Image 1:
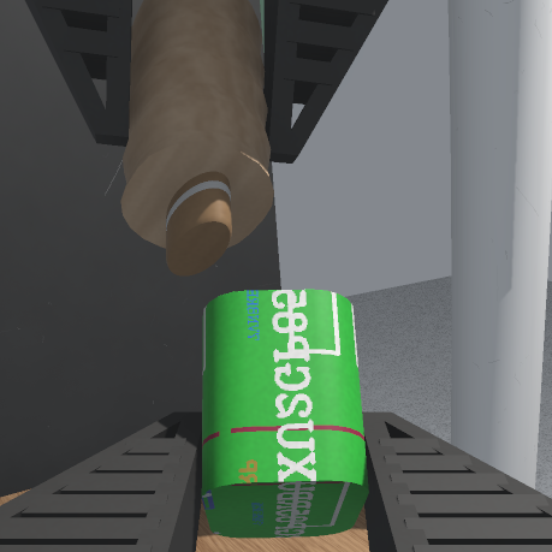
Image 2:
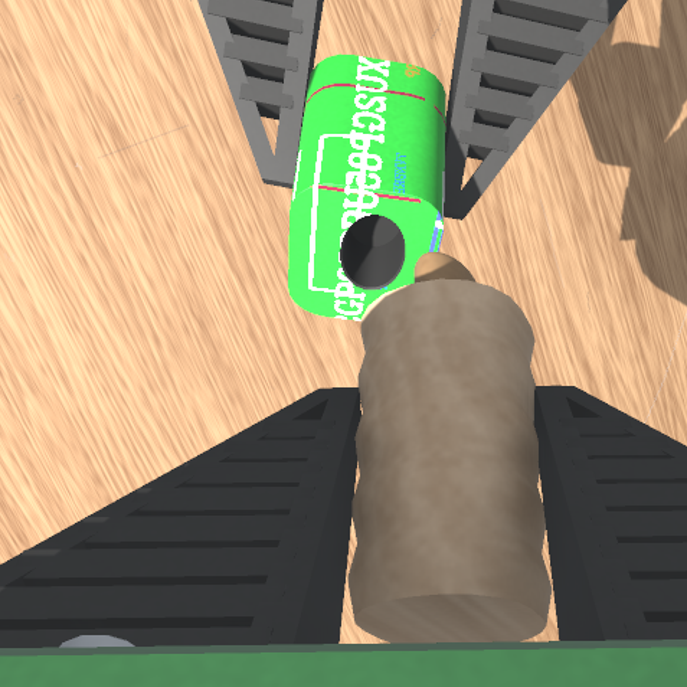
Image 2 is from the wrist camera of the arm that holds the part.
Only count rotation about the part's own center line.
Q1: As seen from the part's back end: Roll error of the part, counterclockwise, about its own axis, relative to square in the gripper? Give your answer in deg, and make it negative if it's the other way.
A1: 22

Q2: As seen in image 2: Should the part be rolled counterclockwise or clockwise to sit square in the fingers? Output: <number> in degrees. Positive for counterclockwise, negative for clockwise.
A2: -22

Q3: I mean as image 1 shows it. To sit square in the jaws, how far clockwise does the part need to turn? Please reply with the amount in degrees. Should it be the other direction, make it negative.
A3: -22
